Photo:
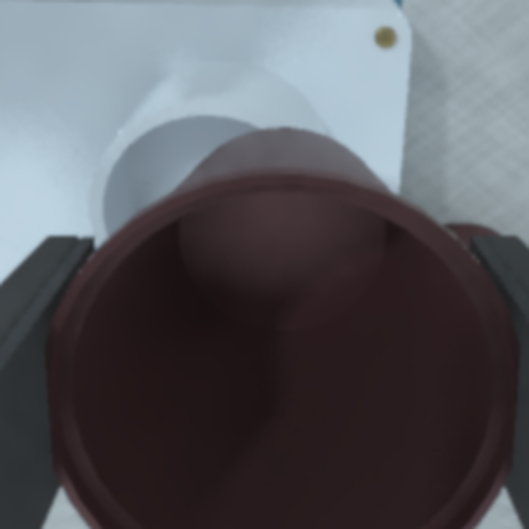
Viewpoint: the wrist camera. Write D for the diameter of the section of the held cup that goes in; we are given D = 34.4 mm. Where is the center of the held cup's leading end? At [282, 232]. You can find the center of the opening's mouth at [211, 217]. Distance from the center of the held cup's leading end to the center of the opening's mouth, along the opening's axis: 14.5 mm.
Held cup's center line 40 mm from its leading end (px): [282, 393]
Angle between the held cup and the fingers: 0.0 degrees
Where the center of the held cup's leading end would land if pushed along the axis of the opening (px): [285, 190]
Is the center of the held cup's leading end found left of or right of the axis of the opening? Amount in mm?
Right, 12 mm
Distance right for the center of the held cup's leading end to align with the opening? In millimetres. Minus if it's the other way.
-12
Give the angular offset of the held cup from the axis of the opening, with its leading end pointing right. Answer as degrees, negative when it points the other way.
-0.5
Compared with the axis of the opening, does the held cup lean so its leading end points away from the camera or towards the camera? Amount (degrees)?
Away, 8.4 degrees
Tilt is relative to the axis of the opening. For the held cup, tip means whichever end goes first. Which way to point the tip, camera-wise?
Toward the camera.
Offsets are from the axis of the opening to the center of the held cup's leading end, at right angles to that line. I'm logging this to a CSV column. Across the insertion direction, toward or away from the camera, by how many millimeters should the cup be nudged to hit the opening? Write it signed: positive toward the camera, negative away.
-8
